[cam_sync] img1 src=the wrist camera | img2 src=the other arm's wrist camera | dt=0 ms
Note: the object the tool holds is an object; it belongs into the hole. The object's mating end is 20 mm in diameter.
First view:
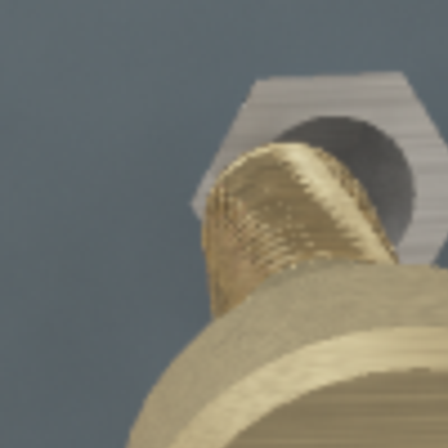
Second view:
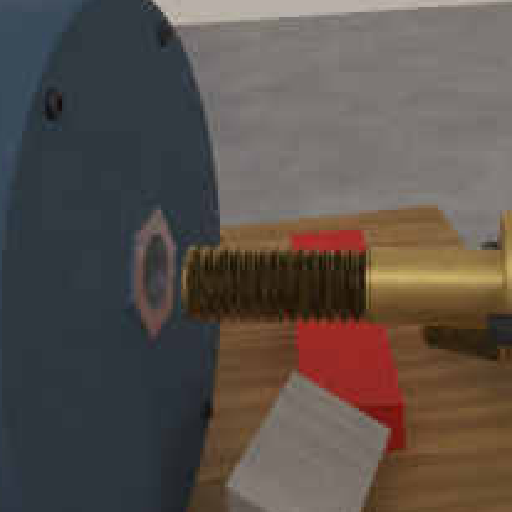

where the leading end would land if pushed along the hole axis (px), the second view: (148, 282)
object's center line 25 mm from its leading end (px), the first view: (304, 286)
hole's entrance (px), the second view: (156, 272)
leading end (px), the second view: (190, 283)
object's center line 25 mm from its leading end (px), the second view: (285, 284)
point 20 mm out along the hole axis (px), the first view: (348, 240)
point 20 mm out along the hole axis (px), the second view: (229, 272)
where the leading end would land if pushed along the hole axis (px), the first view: (278, 199)
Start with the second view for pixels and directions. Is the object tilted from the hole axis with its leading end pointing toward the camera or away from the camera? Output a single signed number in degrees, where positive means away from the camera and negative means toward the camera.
-1
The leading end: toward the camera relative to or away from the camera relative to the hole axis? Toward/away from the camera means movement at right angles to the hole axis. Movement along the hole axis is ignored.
toward
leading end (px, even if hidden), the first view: (284, 221)
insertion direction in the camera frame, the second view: [-0.99, 0.01, 0.17]
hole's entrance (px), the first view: (331, 197)
